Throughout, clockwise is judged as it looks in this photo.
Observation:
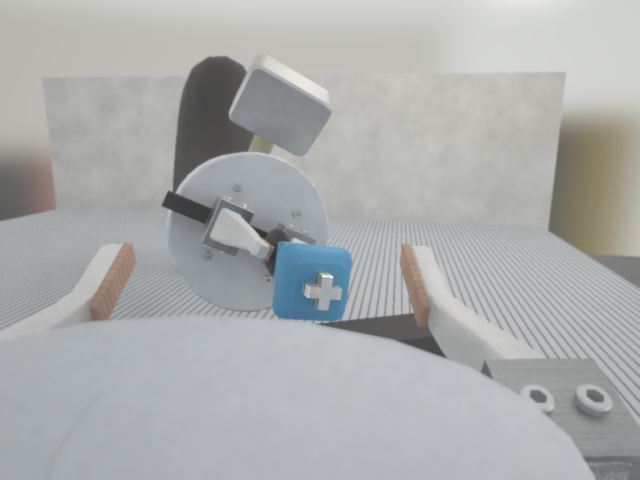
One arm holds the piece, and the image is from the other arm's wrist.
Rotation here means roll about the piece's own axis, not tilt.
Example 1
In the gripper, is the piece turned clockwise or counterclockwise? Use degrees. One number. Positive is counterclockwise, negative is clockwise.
17
